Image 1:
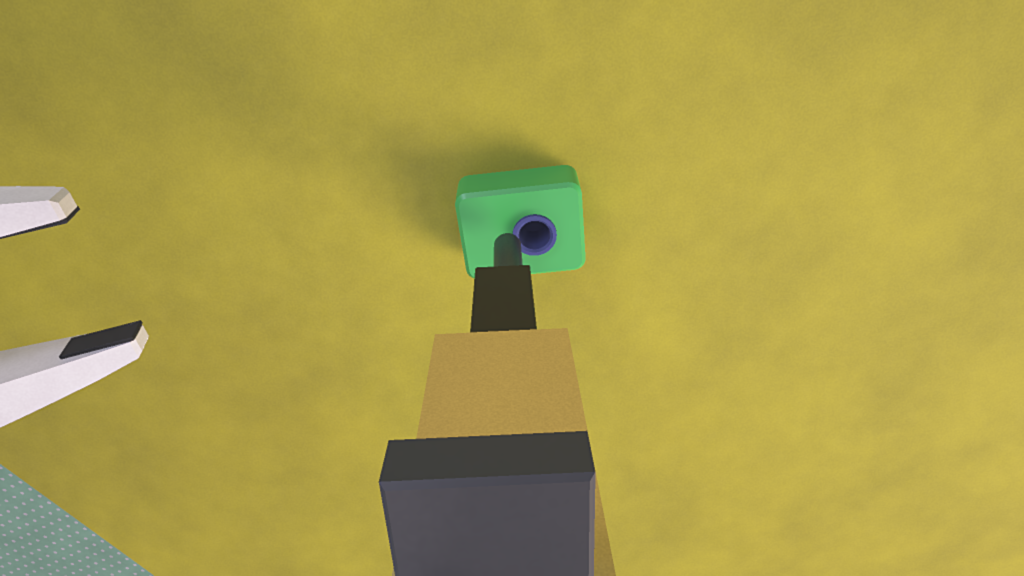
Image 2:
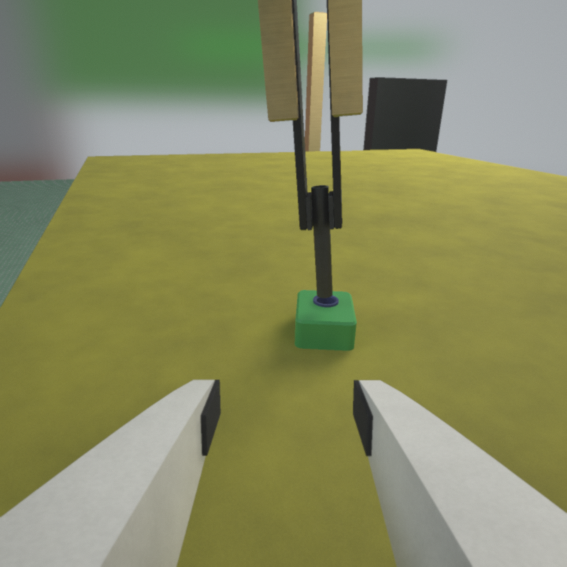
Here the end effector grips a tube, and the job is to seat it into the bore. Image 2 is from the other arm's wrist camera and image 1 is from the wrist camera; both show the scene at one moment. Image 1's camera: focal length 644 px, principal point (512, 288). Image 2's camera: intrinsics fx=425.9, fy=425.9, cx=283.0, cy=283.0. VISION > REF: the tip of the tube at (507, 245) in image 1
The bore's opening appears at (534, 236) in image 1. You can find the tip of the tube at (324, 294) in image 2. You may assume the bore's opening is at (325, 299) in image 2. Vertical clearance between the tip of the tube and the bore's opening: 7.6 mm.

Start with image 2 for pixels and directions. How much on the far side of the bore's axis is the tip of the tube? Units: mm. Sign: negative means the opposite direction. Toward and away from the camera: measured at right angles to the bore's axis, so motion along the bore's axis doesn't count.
-10
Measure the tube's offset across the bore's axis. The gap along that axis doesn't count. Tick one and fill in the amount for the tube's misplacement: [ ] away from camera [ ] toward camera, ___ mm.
Toward camera, 10 mm
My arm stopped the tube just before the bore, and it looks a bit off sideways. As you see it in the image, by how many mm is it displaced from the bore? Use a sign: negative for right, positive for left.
+1 mm
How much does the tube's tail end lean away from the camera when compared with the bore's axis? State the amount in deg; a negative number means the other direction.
0.8
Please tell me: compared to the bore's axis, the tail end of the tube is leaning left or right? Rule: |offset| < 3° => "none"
Left
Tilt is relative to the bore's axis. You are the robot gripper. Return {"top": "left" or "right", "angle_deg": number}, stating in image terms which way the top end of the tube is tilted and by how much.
{"top": "left", "angle_deg": 5.7}
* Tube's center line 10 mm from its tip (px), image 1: (507, 257)
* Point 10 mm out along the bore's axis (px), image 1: (535, 249)
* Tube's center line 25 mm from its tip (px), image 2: (322, 254)
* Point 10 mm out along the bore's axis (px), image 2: (326, 284)
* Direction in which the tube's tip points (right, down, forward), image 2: [0.08, 0.92, 0.37]
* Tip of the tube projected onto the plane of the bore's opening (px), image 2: (324, 306)
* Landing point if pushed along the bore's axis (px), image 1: (507, 235)
